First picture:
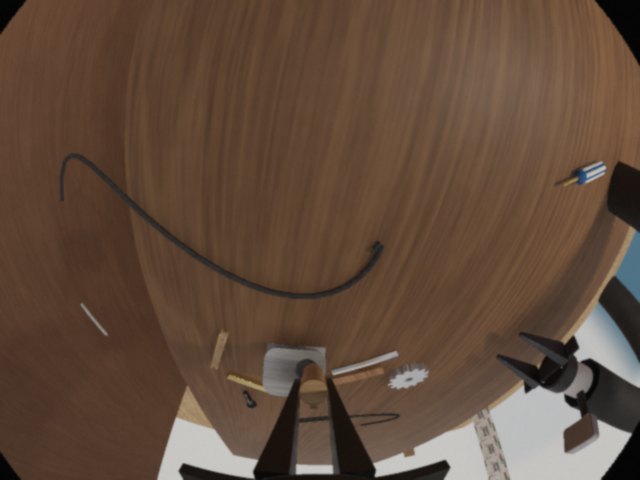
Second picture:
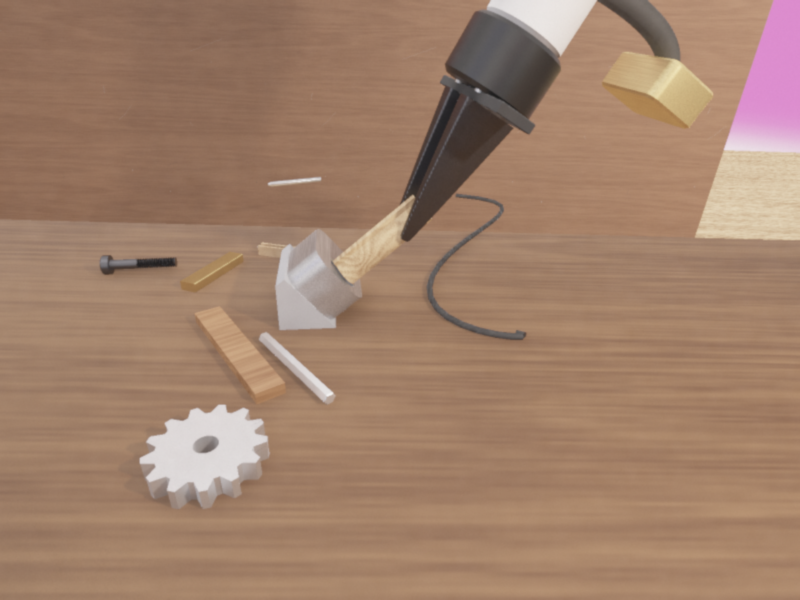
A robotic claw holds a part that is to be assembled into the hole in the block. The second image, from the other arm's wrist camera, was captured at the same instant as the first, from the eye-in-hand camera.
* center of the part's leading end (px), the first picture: [313, 372]
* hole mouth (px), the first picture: [306, 369]
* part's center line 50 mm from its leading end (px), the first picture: [313, 386]
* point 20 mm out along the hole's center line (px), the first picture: [307, 374]
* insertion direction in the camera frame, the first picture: [-0.04, 0.35, 0.94]
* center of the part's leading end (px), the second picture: [345, 273]
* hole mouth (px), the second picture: [344, 273]
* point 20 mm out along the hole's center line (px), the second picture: [367, 255]
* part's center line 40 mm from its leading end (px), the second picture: [392, 235]
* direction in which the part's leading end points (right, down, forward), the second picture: [-0.78, 0.61, 0.16]
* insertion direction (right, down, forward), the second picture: [-0.78, 0.59, 0.21]
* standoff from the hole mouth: 2.3 mm
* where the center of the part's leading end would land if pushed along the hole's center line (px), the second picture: [342, 275]
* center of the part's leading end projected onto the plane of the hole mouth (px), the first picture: [313, 372]

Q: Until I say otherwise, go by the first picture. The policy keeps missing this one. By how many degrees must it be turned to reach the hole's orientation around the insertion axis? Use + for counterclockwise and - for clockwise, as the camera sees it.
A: -5°

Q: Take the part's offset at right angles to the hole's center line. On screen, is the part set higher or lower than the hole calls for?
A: lower

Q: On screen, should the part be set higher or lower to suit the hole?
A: higher

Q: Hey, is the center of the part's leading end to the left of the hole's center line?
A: no

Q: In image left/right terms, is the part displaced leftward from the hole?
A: No

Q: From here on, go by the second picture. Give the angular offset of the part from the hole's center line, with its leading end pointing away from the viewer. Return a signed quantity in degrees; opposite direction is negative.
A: -3

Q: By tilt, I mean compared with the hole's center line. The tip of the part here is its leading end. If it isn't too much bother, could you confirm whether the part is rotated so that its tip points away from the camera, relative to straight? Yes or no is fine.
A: No
